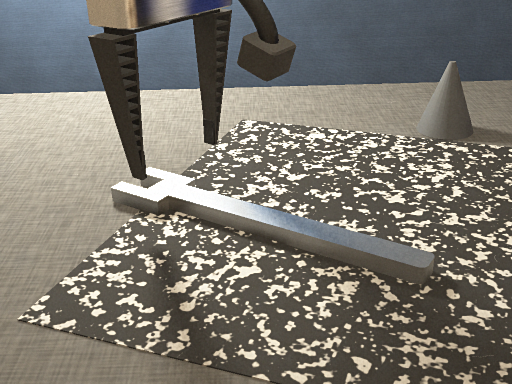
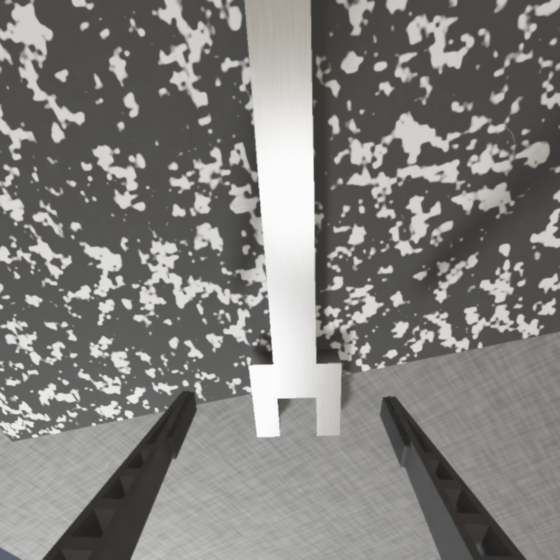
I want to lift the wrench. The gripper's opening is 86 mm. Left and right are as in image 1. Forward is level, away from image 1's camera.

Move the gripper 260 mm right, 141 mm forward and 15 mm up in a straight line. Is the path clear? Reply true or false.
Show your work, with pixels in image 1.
Path of the gripper's tip: (177, 159) to (434, 90)
Height above the table: 42 mm to 57 mm
After 278 mm, a finger hits the cone at (442, 83).
Answer: false
